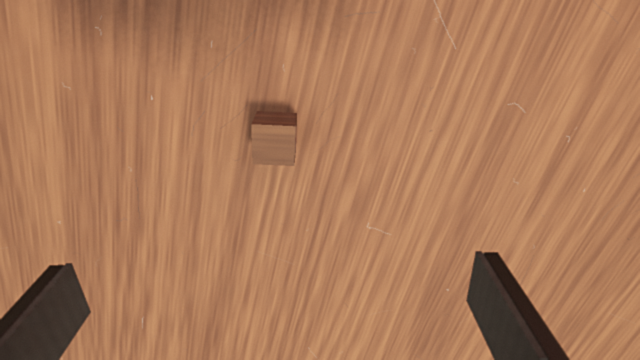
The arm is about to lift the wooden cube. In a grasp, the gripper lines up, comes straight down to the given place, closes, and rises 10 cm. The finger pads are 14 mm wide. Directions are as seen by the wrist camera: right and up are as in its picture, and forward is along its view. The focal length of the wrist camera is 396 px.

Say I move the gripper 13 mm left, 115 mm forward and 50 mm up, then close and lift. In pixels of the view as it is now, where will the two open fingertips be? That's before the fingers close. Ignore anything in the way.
(192, 127) and (359, 122)

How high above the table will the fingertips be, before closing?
11 mm

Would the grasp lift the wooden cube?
Yes
